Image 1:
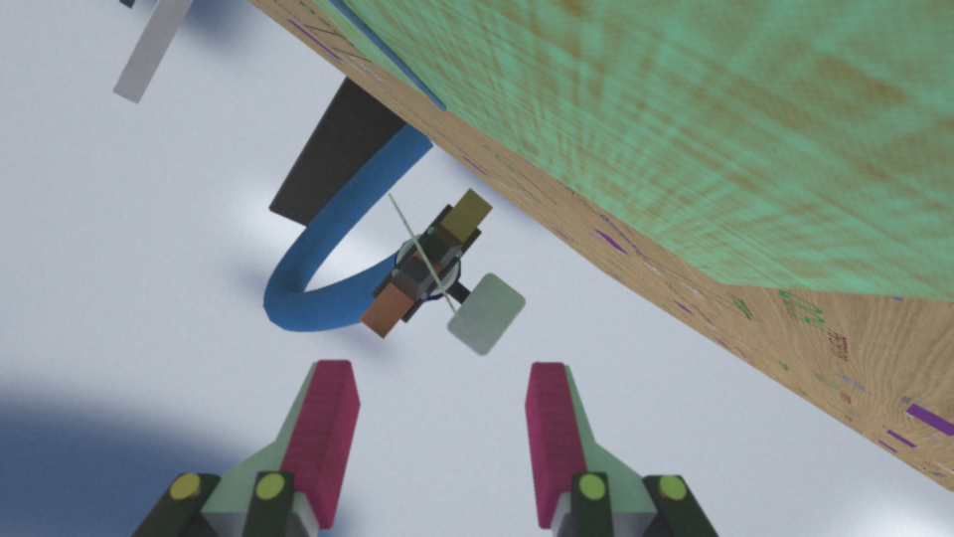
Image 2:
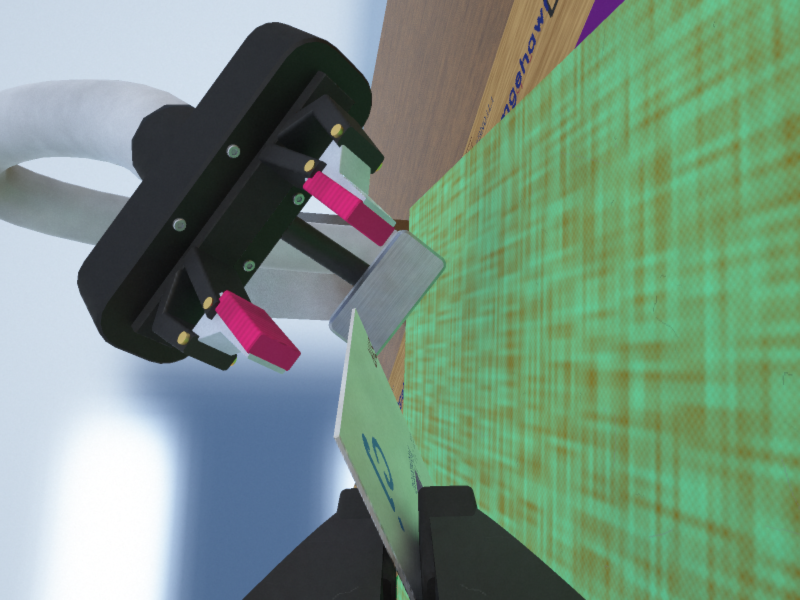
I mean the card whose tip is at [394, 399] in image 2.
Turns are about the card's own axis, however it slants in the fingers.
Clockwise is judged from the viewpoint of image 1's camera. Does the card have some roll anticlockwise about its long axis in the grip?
no
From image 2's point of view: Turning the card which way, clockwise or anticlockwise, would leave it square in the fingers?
clockwise
